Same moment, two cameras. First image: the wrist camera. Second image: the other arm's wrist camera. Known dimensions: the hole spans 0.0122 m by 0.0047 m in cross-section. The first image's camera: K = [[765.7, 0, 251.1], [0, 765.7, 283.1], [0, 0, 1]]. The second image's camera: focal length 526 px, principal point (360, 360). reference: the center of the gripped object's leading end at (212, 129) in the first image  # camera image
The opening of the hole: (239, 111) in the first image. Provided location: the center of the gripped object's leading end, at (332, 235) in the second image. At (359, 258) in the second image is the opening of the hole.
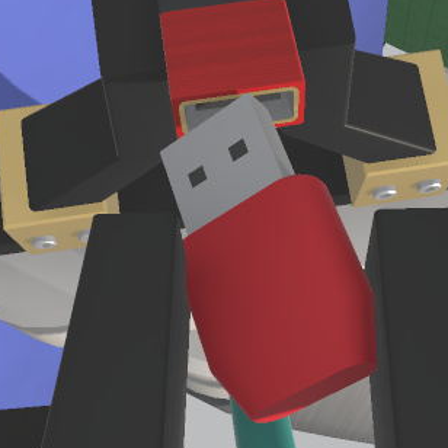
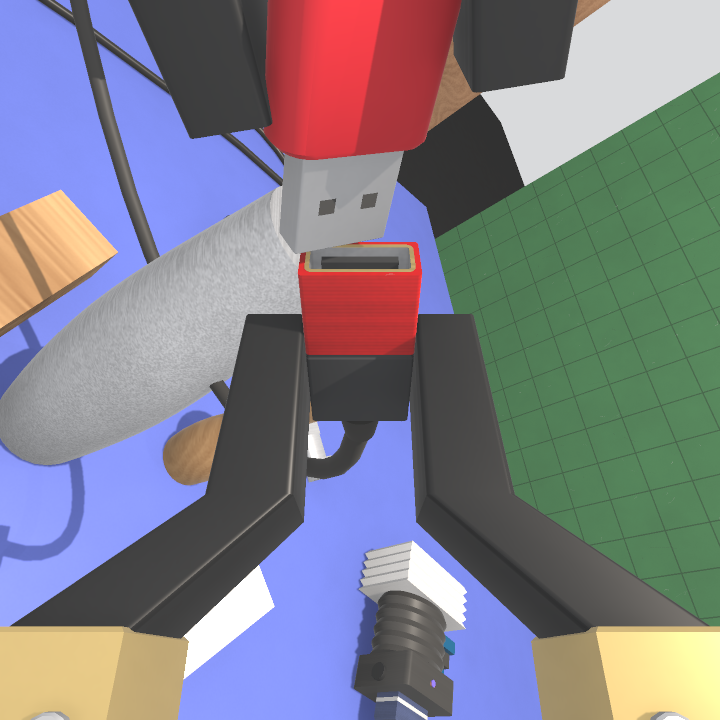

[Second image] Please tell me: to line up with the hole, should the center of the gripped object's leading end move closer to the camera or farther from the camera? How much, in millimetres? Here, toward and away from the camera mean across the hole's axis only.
0.9 mm closer
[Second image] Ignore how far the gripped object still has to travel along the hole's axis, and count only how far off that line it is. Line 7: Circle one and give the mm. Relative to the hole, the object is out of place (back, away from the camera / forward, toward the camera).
Back, away from the camera, 0.9 mm
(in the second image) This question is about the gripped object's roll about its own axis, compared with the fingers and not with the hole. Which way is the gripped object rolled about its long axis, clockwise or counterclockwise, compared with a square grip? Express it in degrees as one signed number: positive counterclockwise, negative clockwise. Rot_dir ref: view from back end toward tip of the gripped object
28.9
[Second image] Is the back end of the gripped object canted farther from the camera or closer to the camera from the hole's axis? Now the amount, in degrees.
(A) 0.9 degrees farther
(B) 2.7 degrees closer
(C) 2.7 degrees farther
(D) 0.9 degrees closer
B
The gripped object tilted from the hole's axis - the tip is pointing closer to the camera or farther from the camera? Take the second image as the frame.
Farther
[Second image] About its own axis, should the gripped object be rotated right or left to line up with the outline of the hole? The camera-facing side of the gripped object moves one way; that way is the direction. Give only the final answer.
Left
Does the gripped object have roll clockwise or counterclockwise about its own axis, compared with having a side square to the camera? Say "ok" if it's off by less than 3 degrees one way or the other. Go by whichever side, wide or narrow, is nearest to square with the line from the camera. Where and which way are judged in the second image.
Counterclockwise
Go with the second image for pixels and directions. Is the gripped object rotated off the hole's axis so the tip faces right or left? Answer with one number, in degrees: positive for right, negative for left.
-9.6
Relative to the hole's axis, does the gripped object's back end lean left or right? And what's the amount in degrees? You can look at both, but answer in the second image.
9.6 degrees right
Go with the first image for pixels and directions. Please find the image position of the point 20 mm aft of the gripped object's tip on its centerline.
(272, 286)
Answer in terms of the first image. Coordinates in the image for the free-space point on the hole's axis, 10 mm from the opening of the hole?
(253, 184)
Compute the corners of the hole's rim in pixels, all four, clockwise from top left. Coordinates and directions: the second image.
(311, 247), (408, 247), (411, 269), (308, 269)
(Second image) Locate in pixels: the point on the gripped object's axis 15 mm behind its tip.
(352, 108)
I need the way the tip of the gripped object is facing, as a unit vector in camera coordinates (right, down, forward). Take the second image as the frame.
[-0.17, 0.67, 0.72]
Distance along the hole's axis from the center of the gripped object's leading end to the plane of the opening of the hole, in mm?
2.6 mm
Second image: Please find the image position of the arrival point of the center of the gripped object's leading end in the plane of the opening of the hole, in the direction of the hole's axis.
(333, 254)
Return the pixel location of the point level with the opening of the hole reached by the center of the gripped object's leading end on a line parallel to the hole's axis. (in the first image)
(209, 111)
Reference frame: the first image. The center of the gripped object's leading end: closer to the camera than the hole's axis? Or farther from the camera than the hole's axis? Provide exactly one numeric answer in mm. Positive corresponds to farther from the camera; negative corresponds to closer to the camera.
-1.0
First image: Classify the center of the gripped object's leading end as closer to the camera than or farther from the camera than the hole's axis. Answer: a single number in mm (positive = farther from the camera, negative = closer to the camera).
-1.0
